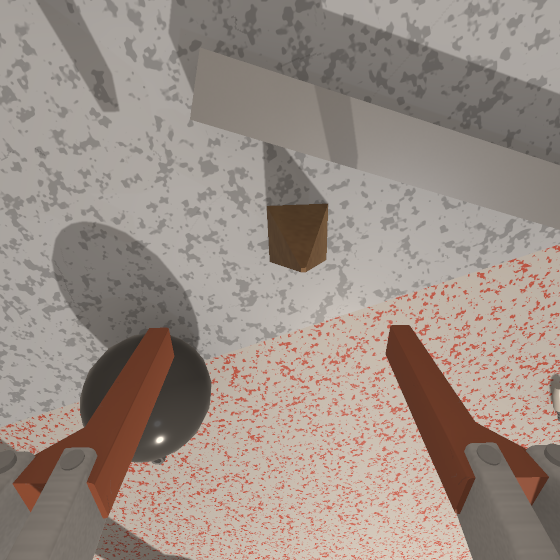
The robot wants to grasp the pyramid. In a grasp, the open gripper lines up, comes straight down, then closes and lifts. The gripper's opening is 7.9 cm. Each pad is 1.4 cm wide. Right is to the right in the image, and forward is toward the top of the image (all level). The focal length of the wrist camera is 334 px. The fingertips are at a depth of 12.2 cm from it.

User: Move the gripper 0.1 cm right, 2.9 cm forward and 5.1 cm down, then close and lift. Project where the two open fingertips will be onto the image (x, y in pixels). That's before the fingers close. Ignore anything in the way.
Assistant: (194, 222) and (366, 221)

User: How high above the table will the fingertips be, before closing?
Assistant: 1.7 cm

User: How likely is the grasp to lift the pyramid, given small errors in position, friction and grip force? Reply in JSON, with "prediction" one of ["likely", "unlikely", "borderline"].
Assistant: {"prediction": "borderline"}

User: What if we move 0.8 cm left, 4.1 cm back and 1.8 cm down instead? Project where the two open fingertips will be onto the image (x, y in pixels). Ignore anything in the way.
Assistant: (178, 388) and (346, 386)

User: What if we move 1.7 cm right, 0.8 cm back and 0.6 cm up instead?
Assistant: (217, 371) and (435, 368)

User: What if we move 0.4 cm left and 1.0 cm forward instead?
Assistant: (155, 320) and (379, 317)
